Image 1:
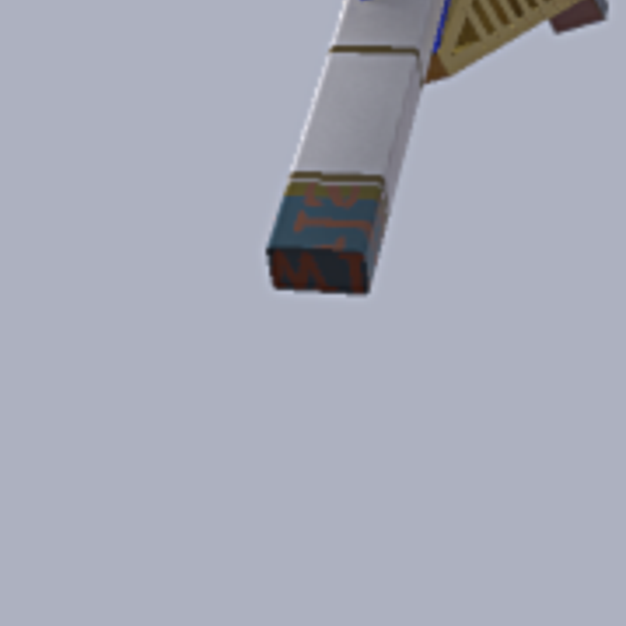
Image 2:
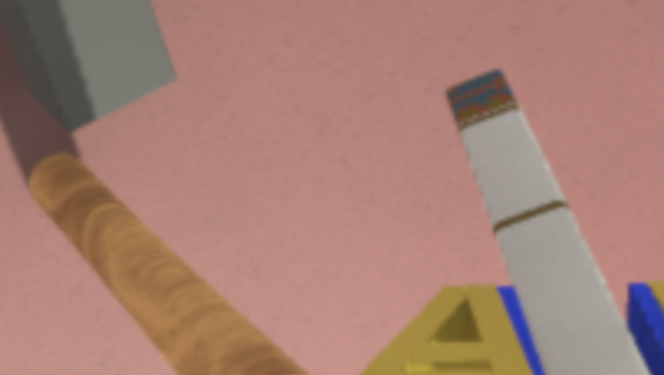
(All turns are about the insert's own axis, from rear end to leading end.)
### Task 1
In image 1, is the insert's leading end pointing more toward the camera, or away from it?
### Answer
Toward
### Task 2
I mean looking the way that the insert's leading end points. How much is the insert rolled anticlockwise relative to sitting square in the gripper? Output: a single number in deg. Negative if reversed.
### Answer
21
